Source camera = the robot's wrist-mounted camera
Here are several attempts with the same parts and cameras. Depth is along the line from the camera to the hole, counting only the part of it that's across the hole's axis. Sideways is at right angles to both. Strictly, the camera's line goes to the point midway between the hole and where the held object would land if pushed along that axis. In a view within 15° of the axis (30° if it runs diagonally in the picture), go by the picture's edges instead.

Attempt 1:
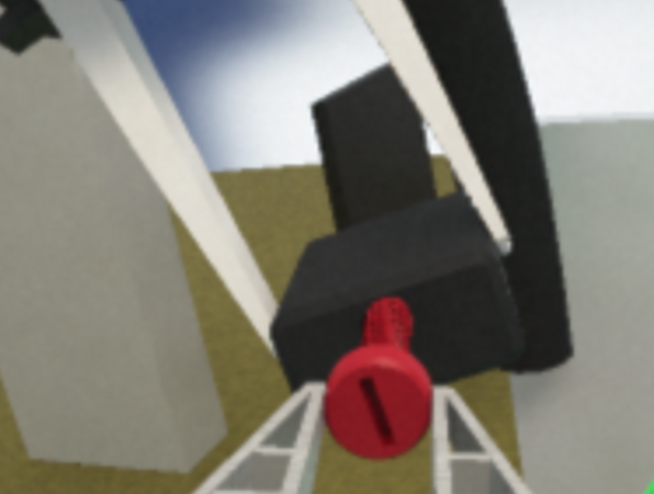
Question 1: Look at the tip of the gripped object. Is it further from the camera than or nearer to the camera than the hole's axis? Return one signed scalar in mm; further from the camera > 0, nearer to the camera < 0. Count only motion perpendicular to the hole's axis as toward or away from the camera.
-2.5
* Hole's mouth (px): [387, 326]

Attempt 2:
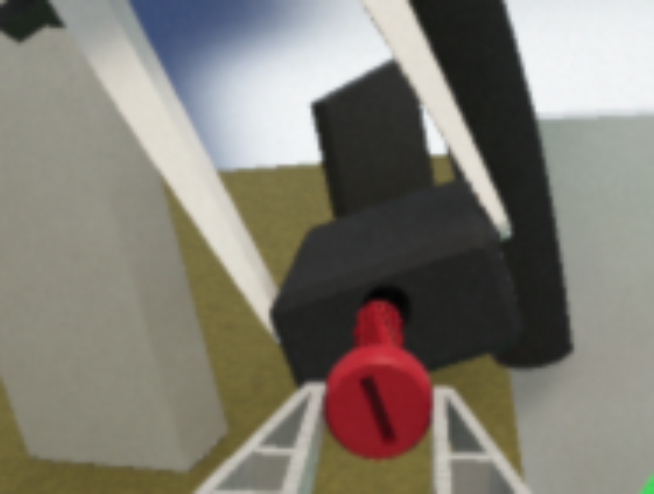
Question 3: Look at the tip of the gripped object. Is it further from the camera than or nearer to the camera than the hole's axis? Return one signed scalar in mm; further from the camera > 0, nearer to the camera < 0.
1.2
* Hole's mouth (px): [386, 309]

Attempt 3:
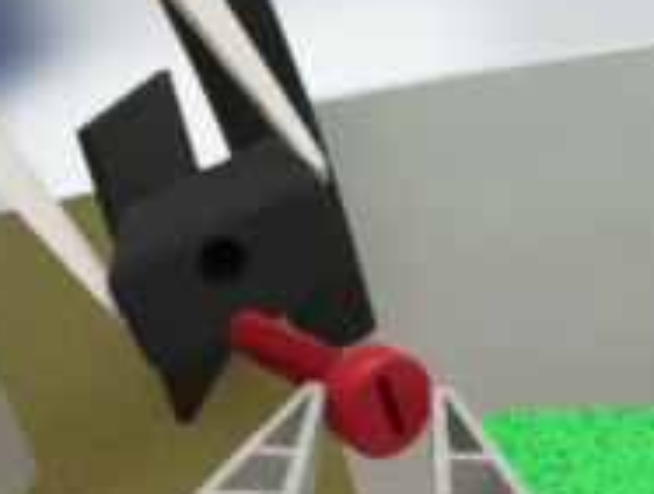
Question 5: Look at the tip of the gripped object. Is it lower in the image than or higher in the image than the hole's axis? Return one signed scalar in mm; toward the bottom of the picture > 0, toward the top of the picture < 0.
9.6
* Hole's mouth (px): [223, 262]

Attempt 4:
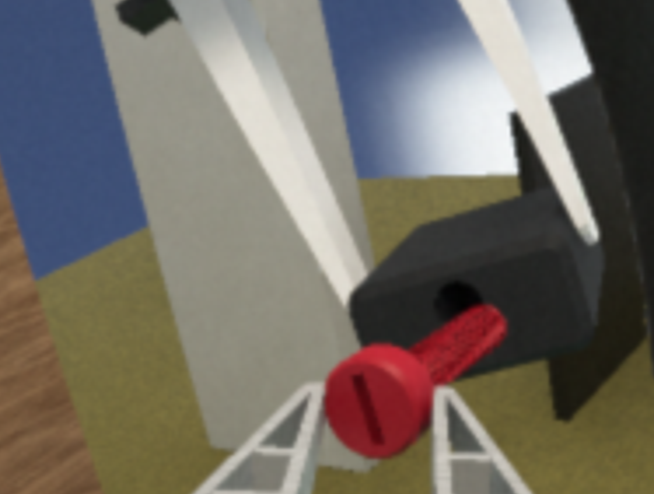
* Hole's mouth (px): [458, 305]
